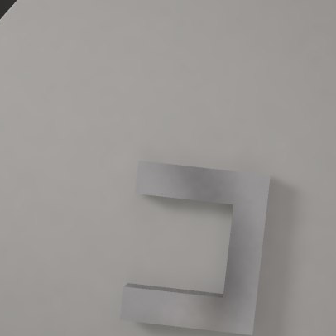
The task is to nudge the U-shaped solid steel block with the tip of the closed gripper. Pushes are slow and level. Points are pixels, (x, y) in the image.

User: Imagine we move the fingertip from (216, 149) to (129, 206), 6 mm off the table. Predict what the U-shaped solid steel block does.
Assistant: It slides, and turns counterclockwise by about 25° (seen from above).

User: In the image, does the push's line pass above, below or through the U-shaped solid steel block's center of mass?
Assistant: Above it

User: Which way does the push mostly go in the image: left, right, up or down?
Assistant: left
